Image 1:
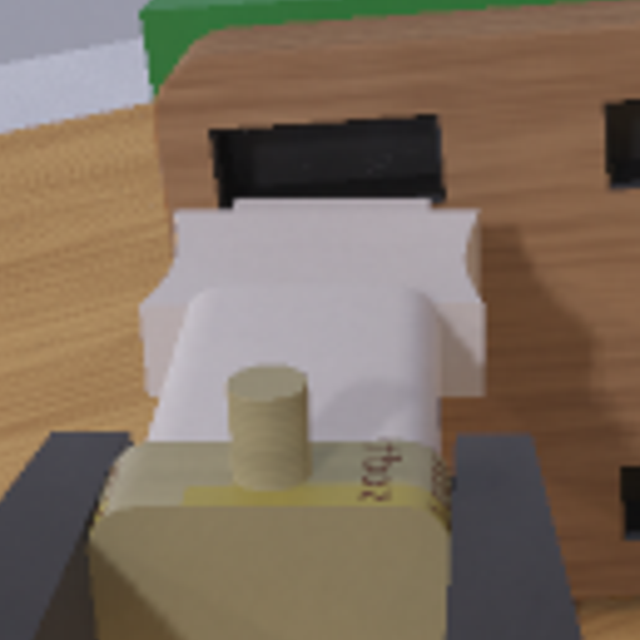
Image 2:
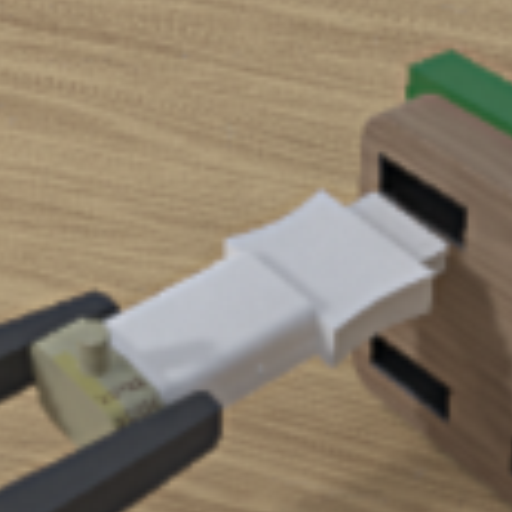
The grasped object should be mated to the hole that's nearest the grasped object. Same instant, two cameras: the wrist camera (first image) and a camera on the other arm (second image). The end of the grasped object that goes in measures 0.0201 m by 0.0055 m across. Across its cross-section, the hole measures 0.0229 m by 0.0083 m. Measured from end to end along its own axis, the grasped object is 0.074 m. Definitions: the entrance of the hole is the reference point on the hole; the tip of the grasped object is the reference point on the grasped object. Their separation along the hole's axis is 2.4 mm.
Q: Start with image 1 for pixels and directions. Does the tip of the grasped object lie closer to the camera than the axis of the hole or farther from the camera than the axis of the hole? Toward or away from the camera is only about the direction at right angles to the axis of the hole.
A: Farther
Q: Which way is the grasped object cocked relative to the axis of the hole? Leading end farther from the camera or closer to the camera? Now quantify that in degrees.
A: 3° closer
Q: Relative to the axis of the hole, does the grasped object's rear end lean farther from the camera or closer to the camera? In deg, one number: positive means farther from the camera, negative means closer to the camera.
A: 3
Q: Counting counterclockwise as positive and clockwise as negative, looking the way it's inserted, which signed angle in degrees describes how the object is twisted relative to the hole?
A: -4°
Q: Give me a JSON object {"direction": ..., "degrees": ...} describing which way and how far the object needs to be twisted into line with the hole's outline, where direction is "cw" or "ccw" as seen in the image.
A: {"direction": "ccw", "degrees": 4}
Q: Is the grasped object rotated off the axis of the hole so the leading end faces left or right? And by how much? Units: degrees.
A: 3° left
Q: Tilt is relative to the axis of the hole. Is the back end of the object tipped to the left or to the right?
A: right
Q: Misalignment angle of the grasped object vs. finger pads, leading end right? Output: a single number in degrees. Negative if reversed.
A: -1
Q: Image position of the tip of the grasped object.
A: (333, 221)
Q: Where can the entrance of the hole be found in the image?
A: (328, 166)
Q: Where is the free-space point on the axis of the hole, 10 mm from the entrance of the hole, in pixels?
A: (319, 193)
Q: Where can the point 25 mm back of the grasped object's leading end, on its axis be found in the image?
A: (318, 319)
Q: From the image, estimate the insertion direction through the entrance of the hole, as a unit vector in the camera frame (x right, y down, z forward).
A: [0.02, -0.42, 0.91]
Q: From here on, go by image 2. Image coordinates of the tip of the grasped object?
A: (410, 229)
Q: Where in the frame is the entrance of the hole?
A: (421, 200)
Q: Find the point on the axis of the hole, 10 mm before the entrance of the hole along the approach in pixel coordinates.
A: (380, 219)
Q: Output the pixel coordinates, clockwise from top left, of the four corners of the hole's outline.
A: (381, 155), (465, 209), (462, 247), (379, 192)
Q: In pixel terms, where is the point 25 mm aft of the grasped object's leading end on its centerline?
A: (307, 286)
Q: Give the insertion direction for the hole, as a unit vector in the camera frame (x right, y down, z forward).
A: [0.78, -0.35, 0.51]
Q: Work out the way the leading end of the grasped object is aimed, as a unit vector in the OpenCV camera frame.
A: [0.77, -0.41, 0.49]
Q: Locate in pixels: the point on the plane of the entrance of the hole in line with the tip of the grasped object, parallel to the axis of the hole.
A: (420, 225)
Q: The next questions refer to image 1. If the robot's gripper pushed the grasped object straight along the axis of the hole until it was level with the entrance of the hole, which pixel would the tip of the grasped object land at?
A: (335, 214)
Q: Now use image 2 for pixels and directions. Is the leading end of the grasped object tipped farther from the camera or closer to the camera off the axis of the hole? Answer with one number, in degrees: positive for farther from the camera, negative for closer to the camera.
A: -1
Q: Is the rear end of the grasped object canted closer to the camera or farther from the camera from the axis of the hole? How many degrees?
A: 1° farther
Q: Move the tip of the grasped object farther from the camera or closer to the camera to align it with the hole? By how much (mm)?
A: 3.4 mm closer
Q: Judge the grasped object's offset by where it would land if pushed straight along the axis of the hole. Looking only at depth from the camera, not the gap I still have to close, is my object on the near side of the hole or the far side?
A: It's on the far side.
